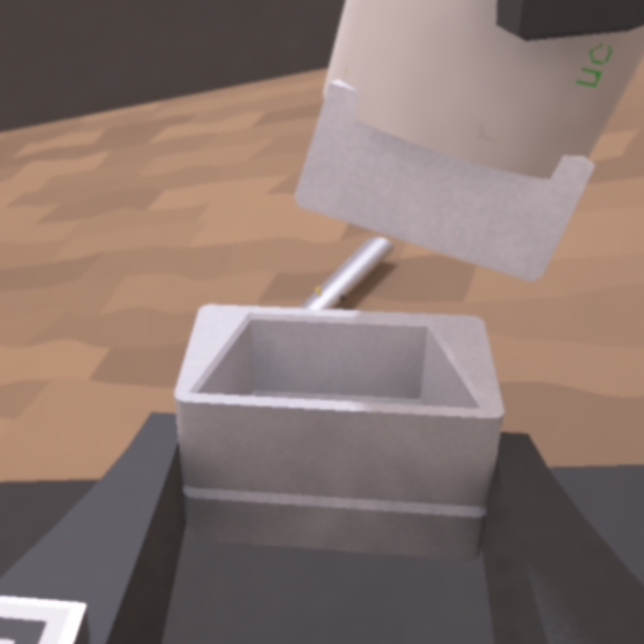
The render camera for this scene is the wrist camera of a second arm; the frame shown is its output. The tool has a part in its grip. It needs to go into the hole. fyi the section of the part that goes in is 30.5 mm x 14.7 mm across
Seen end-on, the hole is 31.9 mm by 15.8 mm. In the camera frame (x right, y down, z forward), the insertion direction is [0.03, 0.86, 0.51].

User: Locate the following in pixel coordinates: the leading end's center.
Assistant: (414, 223)
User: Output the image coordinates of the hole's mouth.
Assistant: (337, 355)
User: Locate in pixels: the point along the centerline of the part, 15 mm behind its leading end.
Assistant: (457, 111)
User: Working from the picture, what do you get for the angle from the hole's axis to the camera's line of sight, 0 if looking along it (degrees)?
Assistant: 54
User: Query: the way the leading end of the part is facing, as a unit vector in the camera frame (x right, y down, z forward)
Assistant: [-0.25, 0.86, 0.44]
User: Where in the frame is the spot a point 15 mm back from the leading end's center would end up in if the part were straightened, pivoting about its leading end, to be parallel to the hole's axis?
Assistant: (423, 109)
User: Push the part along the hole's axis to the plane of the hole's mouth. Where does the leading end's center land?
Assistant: (407, 295)
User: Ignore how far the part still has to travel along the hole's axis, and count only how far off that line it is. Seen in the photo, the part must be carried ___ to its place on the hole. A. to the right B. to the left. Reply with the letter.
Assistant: B
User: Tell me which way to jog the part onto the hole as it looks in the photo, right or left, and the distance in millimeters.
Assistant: Left, 8.3 millimeters
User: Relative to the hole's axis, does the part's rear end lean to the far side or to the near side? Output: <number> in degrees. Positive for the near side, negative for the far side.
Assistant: -7
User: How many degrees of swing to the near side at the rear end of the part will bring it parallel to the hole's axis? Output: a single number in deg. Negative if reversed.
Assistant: +7
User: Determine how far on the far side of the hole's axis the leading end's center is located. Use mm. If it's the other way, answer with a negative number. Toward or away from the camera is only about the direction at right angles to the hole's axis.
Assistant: +14.6
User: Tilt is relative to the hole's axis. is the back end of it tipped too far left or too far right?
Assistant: right
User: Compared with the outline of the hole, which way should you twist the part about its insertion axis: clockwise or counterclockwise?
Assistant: Twist it counterclockwise.
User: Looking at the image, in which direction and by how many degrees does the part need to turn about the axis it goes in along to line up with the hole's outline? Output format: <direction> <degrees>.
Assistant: counterclockwise 5
